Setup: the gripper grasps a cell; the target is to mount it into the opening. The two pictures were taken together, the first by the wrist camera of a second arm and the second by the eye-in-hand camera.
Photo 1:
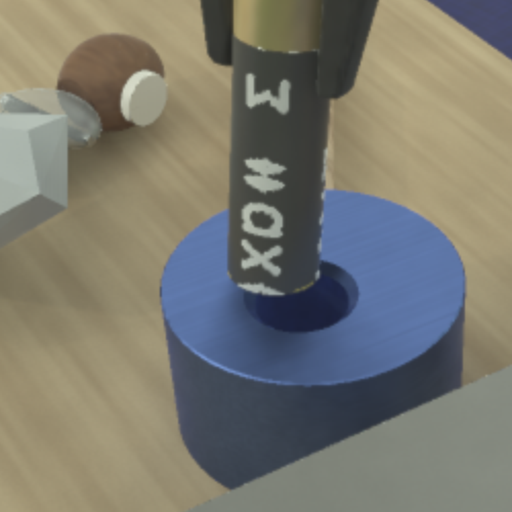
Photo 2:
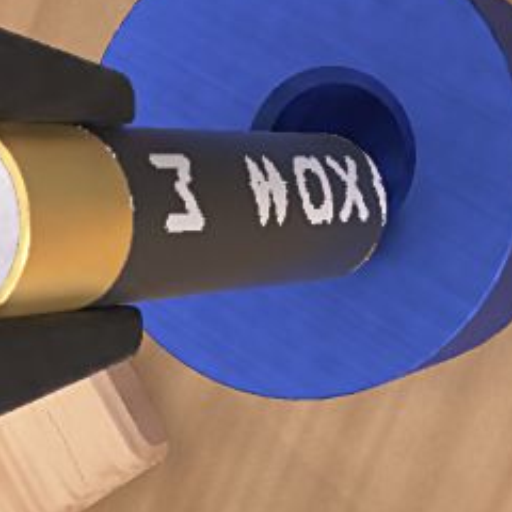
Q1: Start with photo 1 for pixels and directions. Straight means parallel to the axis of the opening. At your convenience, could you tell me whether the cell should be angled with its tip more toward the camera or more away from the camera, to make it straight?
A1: Away
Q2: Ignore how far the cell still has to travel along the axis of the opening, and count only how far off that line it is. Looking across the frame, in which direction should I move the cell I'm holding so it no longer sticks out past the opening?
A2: To the right.
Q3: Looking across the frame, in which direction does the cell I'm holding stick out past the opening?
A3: To the left.
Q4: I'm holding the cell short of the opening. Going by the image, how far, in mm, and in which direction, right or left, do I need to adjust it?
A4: 5.3 mm, right
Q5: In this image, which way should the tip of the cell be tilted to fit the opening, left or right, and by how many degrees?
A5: Right, 6 degrees
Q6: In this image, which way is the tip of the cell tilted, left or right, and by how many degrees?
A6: Left, 6 degrees
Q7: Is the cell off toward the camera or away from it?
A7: away
